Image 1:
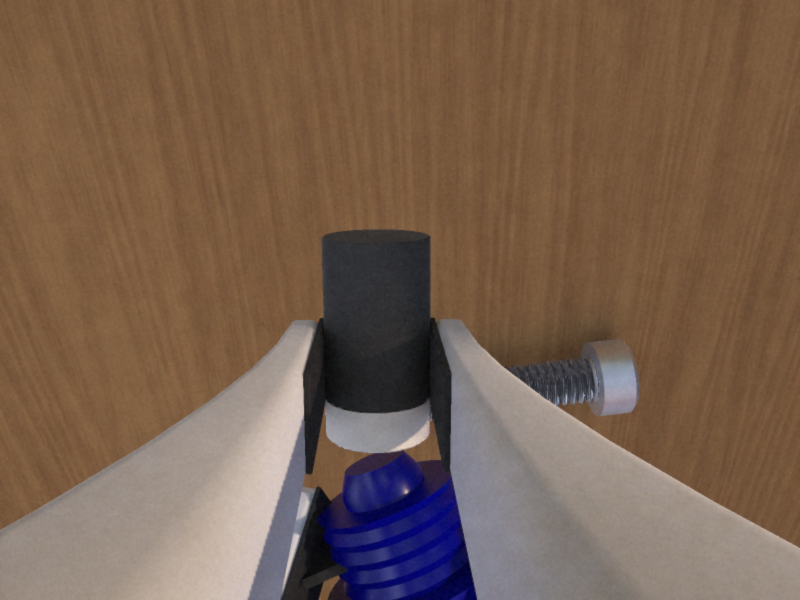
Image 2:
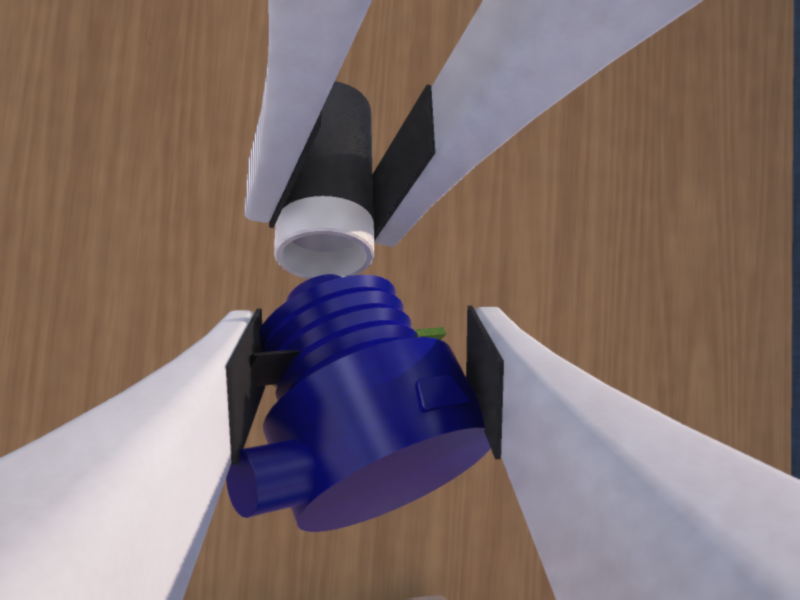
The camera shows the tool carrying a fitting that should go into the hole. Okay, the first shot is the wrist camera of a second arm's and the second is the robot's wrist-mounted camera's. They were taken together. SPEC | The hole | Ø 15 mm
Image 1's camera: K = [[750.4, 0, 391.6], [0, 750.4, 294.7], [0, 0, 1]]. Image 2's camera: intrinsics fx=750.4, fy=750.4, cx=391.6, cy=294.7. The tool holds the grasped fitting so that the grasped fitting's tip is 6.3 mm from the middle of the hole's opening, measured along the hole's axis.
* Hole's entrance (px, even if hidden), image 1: [378, 432]
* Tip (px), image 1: [373, 461]
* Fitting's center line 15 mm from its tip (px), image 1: [403, 539]
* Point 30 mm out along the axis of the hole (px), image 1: [379, 589]
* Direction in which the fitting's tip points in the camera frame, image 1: [-0.35, -0.94, -0.06]
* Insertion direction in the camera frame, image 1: [0.00, -0.98, -0.21]
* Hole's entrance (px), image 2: [324, 257]
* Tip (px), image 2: [315, 293]
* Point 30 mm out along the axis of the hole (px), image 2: [321, 418]
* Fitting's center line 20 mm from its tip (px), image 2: [358, 390]
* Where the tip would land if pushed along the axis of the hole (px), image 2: [316, 262]
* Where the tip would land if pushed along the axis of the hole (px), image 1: [373, 427]
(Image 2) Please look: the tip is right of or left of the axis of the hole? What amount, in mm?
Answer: 1.4 mm left
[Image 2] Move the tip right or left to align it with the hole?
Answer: Right
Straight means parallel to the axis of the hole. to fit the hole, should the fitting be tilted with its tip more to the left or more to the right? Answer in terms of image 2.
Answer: right
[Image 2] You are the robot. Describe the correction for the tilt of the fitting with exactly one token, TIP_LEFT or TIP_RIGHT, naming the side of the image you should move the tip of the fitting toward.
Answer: TIP_RIGHT
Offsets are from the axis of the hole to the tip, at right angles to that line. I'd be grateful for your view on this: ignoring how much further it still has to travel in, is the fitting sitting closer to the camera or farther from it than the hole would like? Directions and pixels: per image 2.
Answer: farther
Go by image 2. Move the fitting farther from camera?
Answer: No
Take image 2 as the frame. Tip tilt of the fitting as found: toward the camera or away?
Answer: As found, the tip is tilted 3° away from the camera.
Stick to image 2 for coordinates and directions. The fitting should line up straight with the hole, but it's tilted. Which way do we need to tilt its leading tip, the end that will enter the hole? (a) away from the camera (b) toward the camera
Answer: b
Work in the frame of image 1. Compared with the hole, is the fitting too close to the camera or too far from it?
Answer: Too far
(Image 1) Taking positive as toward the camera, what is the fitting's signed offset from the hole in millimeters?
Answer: -2.2 mm
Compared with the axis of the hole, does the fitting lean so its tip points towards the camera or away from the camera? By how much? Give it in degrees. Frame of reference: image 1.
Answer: 9° away
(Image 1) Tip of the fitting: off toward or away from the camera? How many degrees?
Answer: Away, 9°
